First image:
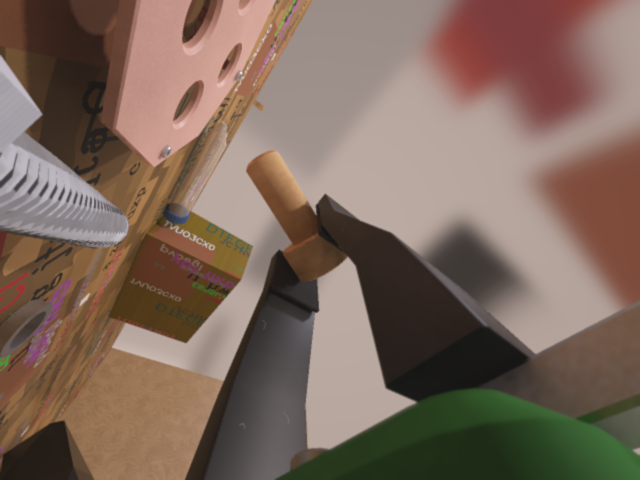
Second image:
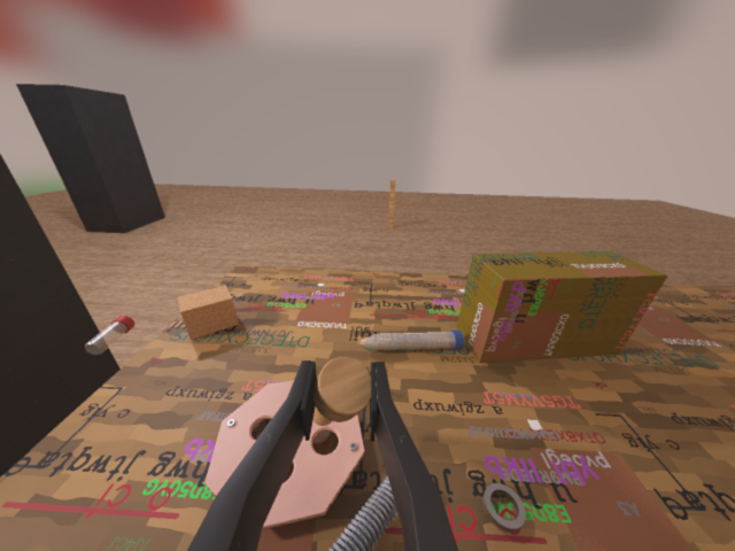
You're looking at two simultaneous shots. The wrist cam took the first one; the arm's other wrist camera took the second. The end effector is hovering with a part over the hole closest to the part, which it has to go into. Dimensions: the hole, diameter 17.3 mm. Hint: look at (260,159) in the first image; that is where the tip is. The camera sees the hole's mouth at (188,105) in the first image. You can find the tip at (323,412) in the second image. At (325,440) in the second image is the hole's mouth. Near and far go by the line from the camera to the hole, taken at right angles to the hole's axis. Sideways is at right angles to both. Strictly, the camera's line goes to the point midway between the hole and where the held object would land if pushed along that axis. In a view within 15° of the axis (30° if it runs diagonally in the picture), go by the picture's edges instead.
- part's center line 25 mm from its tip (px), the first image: (293,212)
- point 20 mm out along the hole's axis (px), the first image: (239,142)
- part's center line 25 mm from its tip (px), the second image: (333,400)
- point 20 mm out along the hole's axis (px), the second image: (324,421)
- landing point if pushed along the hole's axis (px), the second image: (325,442)
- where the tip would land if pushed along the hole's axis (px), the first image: (187,105)
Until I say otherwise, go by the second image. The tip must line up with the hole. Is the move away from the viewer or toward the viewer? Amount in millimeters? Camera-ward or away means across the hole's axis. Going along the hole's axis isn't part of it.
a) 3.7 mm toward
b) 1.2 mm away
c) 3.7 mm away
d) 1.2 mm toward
b
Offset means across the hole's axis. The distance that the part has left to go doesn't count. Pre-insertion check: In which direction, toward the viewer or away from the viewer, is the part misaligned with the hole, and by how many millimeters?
Toward the viewer, 1.2 mm
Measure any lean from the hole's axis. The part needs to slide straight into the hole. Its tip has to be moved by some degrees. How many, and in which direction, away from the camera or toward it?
24 degrees, toward the camera.
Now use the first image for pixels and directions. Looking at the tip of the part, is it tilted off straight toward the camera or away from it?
Away
